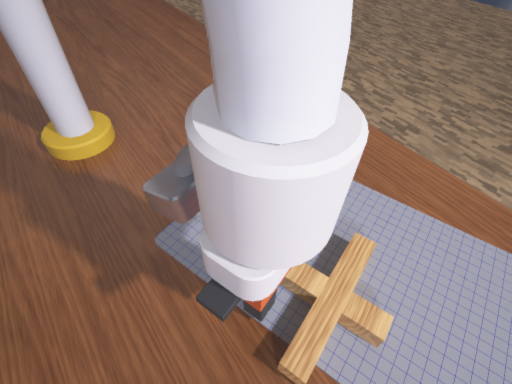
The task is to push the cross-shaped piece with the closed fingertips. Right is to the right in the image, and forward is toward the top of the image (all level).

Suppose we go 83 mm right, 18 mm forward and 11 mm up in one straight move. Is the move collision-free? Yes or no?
No
